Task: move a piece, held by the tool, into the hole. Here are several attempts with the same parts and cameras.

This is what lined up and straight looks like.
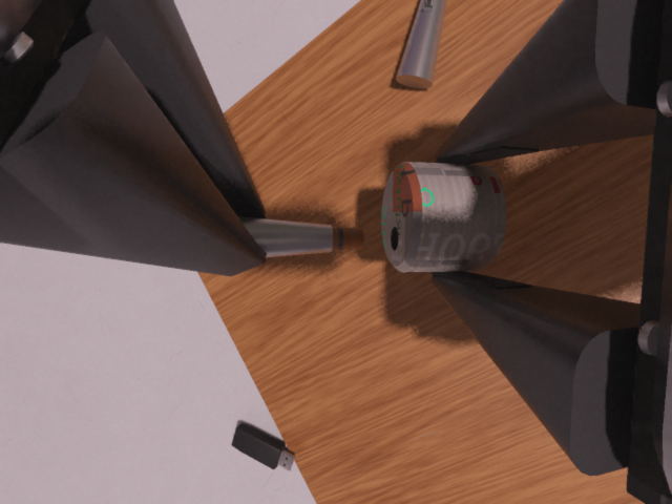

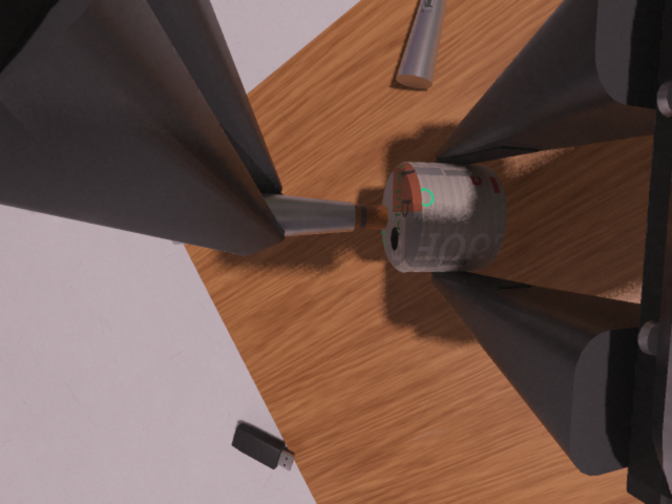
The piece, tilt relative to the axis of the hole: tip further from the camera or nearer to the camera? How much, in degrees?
0°

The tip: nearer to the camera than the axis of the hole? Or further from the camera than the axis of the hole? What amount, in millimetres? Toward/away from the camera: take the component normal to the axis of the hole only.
8.6 mm nearer
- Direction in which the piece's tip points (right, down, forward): [0.98, 0.00, 0.18]
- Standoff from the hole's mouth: 5.9 mm

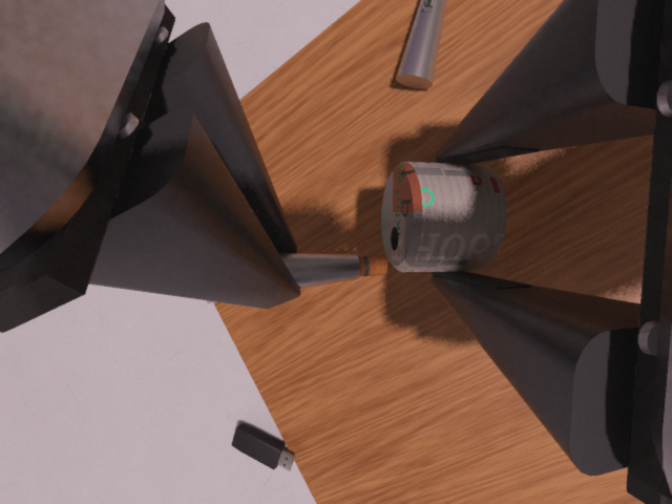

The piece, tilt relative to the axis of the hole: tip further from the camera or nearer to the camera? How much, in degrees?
1° further

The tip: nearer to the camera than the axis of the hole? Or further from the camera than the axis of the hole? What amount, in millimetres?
9.4 mm further
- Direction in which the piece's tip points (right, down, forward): [0.98, -0.06, 0.20]
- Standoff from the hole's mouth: 0.3 mm

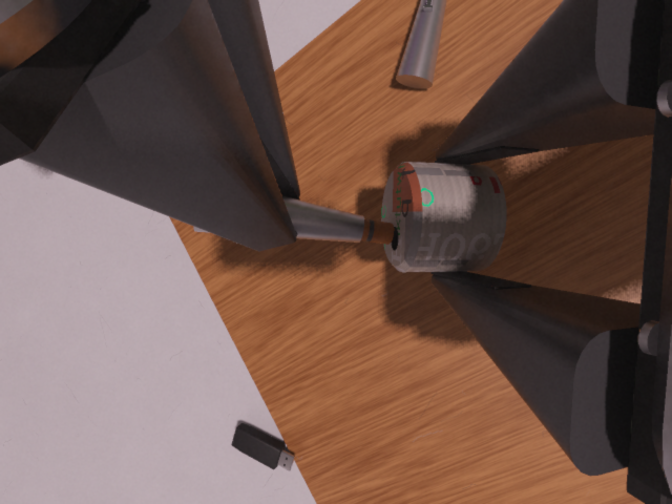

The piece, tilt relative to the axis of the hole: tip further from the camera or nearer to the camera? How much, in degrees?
0°

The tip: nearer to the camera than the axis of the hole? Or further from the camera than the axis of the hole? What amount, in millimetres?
0.8 mm nearer
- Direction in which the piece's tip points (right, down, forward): [0.97, 0.14, 0.18]
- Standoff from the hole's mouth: 1.5 mm

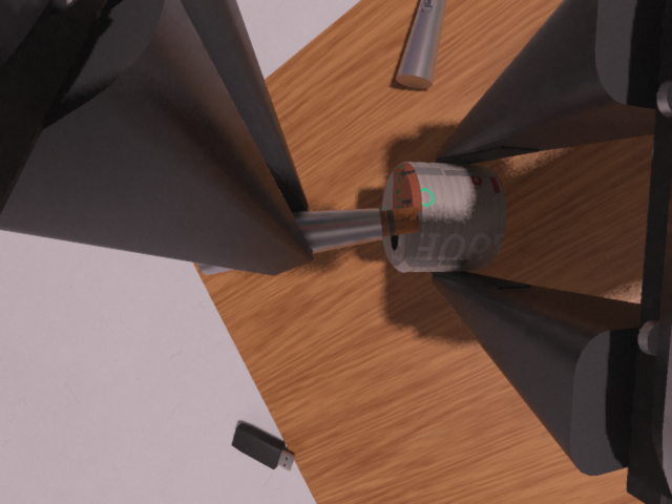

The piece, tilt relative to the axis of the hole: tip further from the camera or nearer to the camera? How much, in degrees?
15° nearer

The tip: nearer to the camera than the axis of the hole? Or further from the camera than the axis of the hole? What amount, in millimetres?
20.9 mm nearer
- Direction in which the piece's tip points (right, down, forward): [0.99, -0.12, -0.08]
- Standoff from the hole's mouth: 1.0 mm

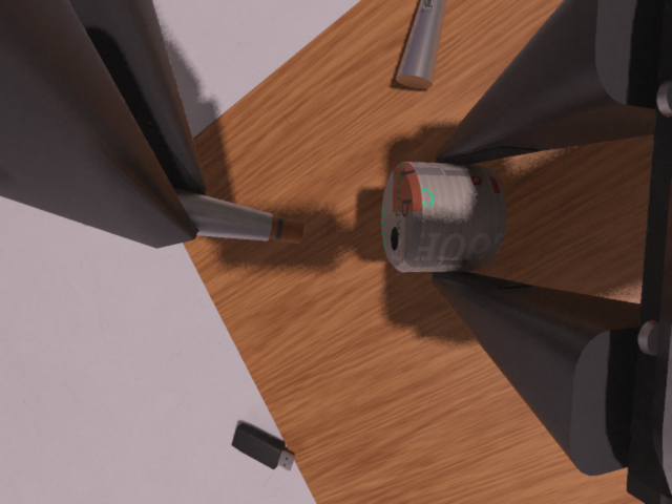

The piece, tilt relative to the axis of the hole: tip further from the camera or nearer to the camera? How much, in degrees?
6° further

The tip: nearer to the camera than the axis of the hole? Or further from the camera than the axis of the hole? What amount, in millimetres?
1.5 mm further
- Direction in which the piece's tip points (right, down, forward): [0.95, 0.15, 0.28]
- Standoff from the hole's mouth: 28.4 mm

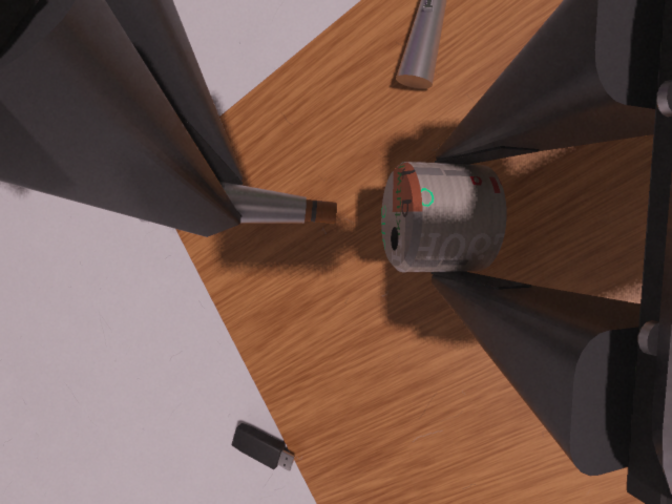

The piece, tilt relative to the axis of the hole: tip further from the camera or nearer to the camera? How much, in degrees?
3° nearer

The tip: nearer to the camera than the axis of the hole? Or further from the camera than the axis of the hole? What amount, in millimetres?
4.4 mm further
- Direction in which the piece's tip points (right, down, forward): [0.99, 0.08, 0.13]
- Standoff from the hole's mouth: 17.5 mm

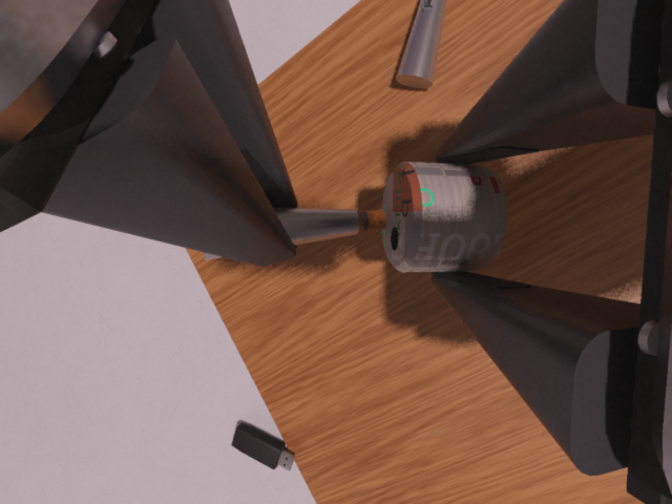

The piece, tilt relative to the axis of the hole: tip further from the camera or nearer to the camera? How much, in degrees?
4° further

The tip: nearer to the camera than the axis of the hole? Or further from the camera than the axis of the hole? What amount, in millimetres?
8.9 mm further
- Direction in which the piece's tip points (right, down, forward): [0.96, -0.09, 0.25]
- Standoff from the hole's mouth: 1.1 mm
